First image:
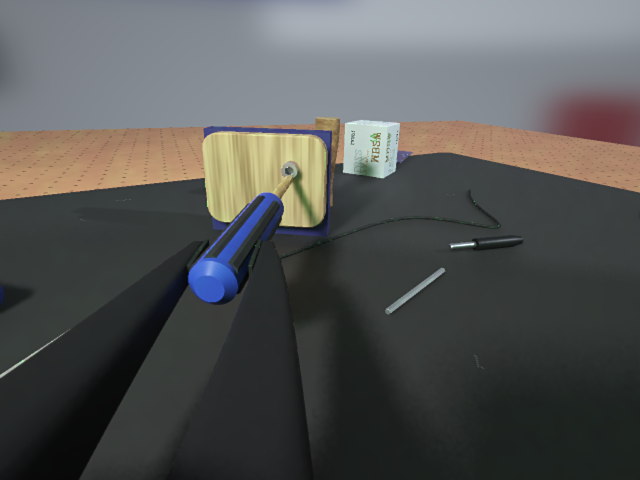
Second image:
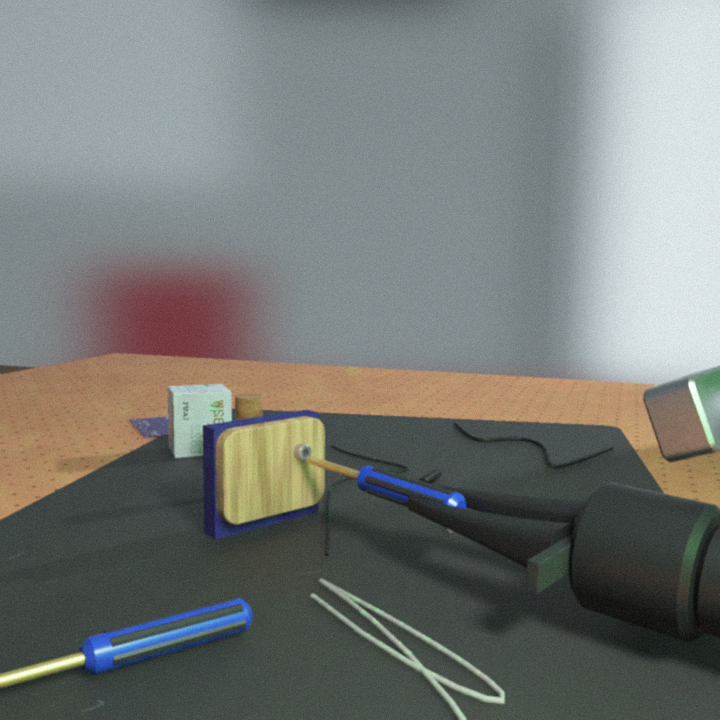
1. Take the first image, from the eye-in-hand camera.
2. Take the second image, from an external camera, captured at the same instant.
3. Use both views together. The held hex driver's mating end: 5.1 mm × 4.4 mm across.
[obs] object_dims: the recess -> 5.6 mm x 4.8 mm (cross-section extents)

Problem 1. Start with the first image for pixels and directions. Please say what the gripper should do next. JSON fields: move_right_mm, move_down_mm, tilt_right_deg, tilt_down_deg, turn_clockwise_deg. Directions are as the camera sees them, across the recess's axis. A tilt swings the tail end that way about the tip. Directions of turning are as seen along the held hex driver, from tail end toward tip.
{"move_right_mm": -0.5, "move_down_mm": -3.7, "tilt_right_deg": -1, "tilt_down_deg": -1, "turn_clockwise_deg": 1}
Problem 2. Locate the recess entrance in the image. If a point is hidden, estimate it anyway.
[289, 171]
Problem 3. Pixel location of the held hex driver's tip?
[289, 178]
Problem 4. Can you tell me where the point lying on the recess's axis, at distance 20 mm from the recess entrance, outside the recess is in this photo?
[281, 179]
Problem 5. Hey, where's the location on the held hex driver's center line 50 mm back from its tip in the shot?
[269, 206]
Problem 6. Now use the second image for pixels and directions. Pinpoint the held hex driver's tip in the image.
[309, 459]
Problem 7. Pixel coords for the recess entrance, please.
[305, 453]
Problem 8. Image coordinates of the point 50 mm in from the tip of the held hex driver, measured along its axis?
[363, 477]
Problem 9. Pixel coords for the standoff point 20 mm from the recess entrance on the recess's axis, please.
[326, 459]
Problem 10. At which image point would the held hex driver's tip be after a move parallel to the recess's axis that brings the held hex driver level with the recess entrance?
[306, 458]
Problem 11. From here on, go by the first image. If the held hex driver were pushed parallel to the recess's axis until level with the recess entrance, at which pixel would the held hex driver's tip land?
[290, 177]
